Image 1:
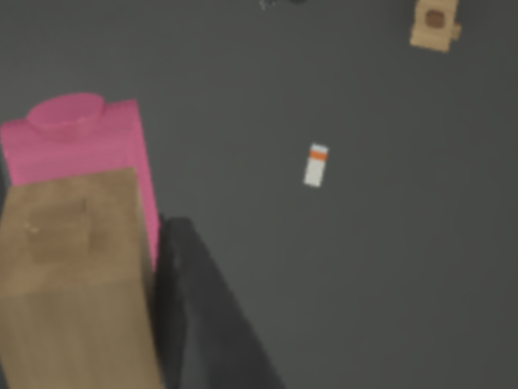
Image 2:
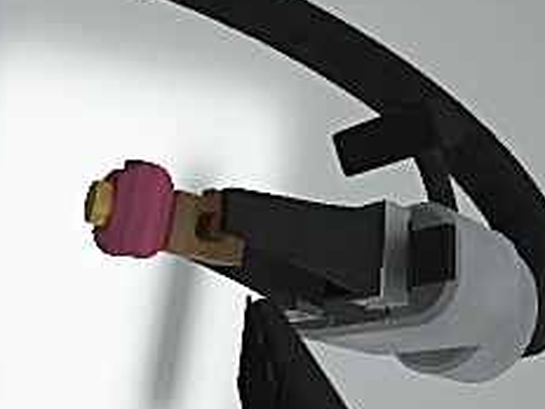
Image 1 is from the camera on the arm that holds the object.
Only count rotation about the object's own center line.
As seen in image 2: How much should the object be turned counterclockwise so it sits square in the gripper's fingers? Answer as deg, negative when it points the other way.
+12.4
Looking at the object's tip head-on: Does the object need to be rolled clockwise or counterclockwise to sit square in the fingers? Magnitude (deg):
Counterclockwise, 12.4 deg
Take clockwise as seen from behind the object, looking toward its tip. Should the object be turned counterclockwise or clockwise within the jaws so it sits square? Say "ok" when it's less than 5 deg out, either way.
Clockwise
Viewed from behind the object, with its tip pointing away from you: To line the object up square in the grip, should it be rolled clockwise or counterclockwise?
Clockwise
